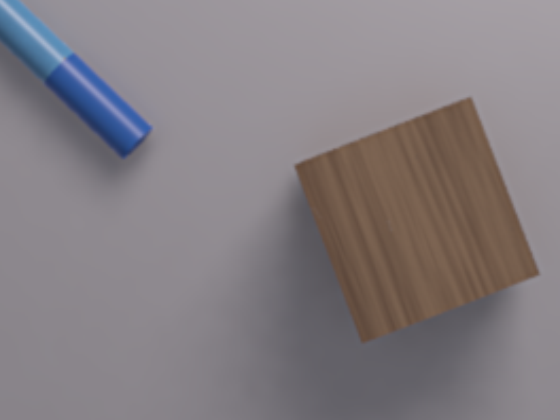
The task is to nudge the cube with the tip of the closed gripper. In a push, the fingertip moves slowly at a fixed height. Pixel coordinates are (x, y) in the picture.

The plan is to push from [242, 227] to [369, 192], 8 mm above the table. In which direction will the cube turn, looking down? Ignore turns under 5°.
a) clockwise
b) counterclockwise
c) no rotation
a
